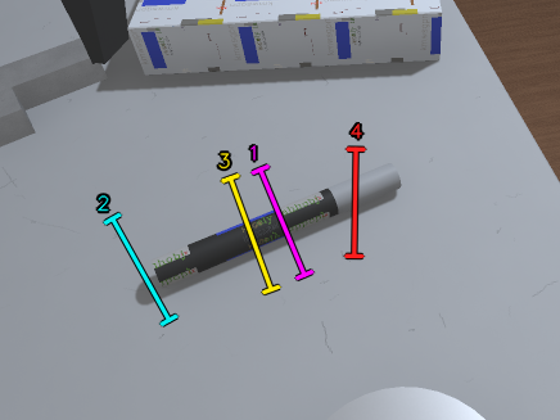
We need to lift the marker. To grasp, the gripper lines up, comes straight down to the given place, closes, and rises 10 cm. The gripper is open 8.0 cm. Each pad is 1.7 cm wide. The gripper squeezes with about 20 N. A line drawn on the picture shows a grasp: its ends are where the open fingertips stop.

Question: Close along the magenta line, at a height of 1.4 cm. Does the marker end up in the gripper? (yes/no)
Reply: no
